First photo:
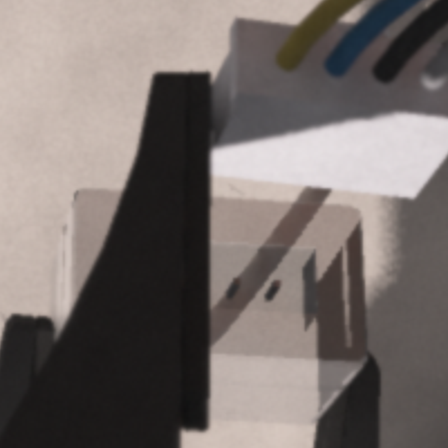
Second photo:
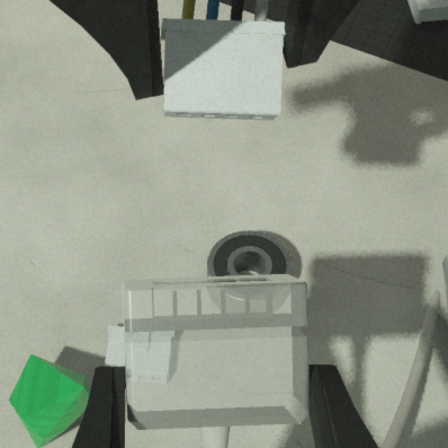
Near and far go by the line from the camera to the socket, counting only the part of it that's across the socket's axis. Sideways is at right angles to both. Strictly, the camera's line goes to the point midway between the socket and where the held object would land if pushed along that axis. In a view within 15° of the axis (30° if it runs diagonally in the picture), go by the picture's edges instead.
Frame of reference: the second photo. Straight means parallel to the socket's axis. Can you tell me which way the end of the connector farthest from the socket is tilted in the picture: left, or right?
Right
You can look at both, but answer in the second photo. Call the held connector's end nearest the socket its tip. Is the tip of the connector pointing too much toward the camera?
Yes
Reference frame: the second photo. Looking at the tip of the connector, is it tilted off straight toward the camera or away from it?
Toward
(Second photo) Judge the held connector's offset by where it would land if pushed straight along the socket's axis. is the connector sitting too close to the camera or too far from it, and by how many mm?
too far from the camera, 1.8 mm
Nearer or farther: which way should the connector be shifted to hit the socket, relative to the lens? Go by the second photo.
Nearer
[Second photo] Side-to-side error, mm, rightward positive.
2.5 mm
